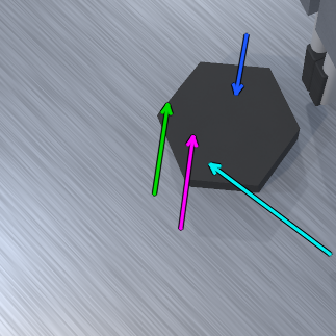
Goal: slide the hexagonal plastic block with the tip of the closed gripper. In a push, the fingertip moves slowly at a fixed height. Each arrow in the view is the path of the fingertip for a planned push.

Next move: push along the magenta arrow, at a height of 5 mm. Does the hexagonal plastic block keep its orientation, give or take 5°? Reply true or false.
false
